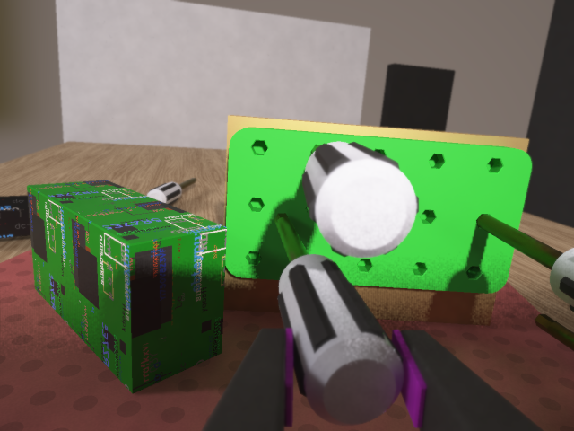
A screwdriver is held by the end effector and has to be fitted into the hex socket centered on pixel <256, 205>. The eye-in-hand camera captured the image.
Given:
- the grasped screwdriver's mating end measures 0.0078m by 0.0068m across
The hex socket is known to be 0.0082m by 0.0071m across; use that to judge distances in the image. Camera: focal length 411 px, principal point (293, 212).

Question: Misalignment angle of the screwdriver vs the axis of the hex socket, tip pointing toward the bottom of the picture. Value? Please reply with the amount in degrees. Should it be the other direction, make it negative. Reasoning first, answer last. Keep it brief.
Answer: Tip at (281, 219)
50 mm back along its center line: (296, 252)
If it were straight, that would be at (280, 251)
The difference has a component of 1.2 px toward the bottom of the picture
At about 2.4 px/mm, that's 1.2 / 2.4 = 0.5 mm
Its back end leans asin(0.5 / 50) = 1° that way, so its tip points toward the top of the picture
So: -1

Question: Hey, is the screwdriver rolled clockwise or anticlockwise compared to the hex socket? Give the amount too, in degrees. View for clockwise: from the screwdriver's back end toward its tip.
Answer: 3 degrees anticlockwise

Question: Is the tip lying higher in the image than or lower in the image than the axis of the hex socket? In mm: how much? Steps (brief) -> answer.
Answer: Tip at (281, 219), hex socket at (256, 205)
Gap along the axis ≈ 0.6 mm
Pushed straight in, it lands at (281, 218)
Its miss has a component of 14.0 px toward the bottom of the picture
Scale that way ≈ 1.9 px/mm
Offset = 14.0 / 1.9 = 7.4 mm
So: 7.4 mm lower

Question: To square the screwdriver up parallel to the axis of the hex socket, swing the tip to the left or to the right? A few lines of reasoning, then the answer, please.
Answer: Tip at (281, 219)
50 mm back along its center line: (296, 252)
If it were straight, that would be at (280, 251)
The difference has a component of 16.1 px to the right
At about 2.53 px/mm, that's 16.1 / 2.53 = 6.4 mm
Its back end leans asin(6.4 / 50) = 7° that way, so its tip points to the left
So: Right
